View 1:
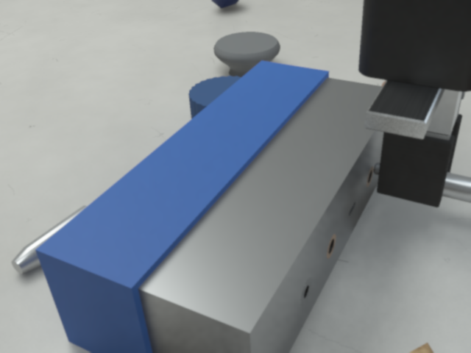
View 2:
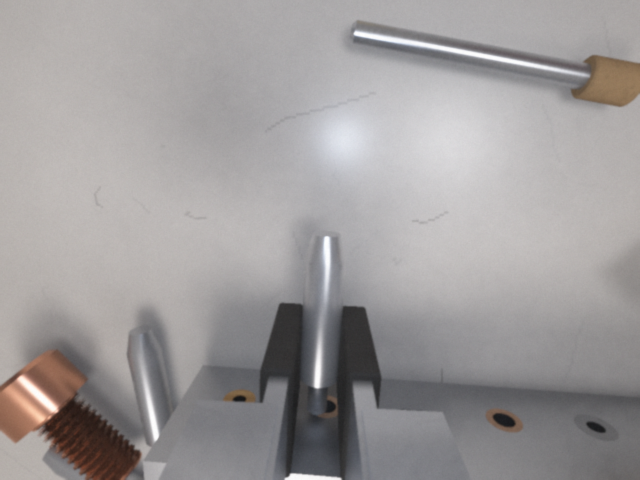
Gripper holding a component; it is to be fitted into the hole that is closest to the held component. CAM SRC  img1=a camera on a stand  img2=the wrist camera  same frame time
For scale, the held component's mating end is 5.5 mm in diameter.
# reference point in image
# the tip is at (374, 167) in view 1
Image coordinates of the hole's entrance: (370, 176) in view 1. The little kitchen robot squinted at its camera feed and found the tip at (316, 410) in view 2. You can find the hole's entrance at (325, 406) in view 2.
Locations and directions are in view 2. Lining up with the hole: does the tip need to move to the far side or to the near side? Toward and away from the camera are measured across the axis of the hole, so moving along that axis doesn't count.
Far side
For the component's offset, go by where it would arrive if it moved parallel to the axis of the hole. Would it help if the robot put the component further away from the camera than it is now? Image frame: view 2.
Yes
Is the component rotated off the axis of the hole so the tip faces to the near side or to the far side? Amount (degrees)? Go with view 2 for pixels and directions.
0 degrees
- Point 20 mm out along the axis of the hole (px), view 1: (415, 187)
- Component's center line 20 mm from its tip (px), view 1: (420, 178)
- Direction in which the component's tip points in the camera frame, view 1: [-0.88, -0.24, 0.42]
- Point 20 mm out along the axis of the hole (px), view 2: (329, 343)
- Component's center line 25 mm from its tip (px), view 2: (321, 329)
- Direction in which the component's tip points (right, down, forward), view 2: [-0.05, 0.97, 0.25]
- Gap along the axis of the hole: 1 mm
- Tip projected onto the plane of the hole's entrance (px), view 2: (316, 413)
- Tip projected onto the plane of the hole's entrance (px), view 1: (372, 167)
